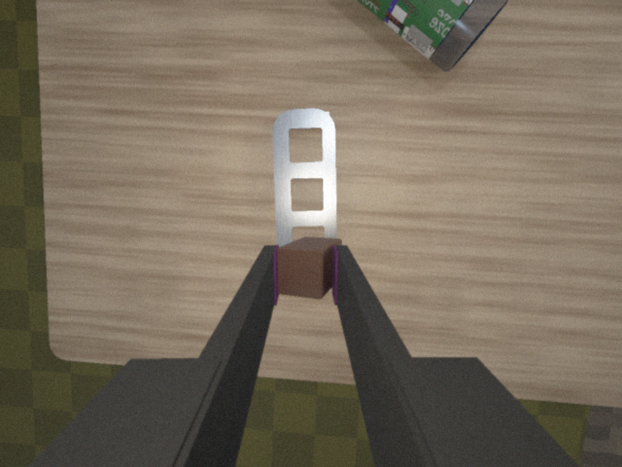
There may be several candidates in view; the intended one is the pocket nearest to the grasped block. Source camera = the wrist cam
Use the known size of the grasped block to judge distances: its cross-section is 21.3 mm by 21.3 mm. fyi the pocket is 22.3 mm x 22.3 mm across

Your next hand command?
Tilt the grasped block's rear end 16° right, pivoting on its tip. Turn it 2° counterclockwise, as seen from its rear end. Shift the grasped block 10.2 mm left and 1.7 mm toward the top of the picture. Then slide it straight in.
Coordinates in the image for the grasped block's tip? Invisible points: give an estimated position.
x=322, y=257
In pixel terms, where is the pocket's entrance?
x=308, y=242
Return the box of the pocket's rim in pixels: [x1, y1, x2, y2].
[291, 225, 325, 258]
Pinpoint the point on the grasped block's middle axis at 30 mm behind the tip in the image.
x=302, y=270
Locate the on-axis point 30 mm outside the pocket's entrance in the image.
x=305, y=249
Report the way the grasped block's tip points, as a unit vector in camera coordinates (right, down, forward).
[0.32, -0.13, 0.94]
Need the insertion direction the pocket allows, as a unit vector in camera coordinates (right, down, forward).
[0.05, -0.11, 0.99]
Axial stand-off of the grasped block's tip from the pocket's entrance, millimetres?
Unclear when looking along the axis: about 26 to 48 mm. A side view would help.
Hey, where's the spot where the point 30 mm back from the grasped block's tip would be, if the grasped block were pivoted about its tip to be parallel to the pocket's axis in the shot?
x=321, y=269
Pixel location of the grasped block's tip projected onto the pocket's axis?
x=303, y=253
